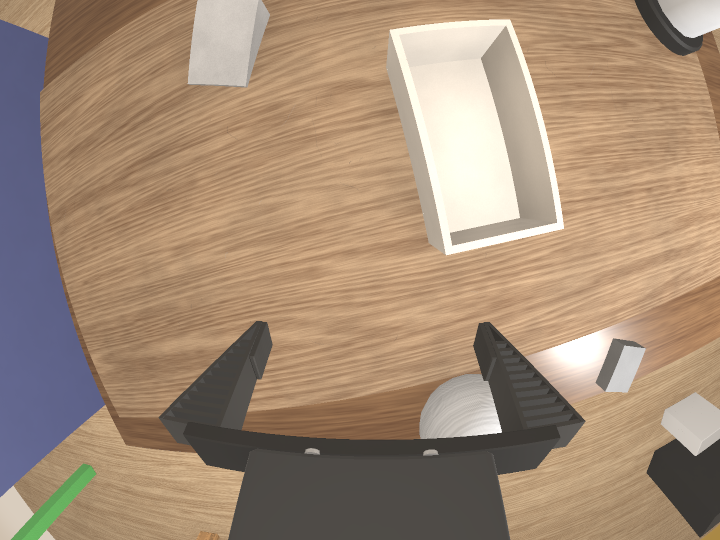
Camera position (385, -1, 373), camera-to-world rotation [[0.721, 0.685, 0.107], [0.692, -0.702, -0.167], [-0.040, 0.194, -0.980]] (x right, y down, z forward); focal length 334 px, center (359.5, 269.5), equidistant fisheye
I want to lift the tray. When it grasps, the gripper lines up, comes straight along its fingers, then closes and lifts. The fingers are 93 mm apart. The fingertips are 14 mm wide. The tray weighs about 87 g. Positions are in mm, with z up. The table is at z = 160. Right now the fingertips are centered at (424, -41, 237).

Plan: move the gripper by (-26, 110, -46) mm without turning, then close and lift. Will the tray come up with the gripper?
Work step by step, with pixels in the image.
Open fingertips: (392, 131) and (546, 143)
Their height above the table: 31 mm
Way in: clear.
The fingers overlap it by 25 mm from their tips.
Width at the pads: 74 mm
Once gripped, the pads press on it about 15° from head-on.
Weight: about 87 g
Center of mass: (468, 136)
The pads can hold that.
Answer: Yes.
